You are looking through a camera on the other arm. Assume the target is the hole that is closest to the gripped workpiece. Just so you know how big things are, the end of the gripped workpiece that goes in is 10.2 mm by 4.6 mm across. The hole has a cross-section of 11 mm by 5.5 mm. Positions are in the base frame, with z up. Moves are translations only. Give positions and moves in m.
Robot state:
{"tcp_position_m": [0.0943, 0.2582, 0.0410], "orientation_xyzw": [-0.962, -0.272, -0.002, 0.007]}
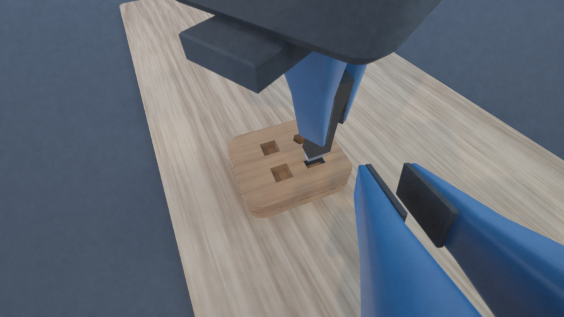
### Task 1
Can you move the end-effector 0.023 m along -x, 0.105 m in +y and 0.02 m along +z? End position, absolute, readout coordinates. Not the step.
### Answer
[0.0713, 0.3632, 0.0610]
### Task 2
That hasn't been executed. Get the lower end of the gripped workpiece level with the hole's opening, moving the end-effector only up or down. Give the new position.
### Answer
[0.0943, 0.2582, 0.0377]
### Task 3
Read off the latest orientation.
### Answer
[-0.962, -0.272, -0.002, 0.007]
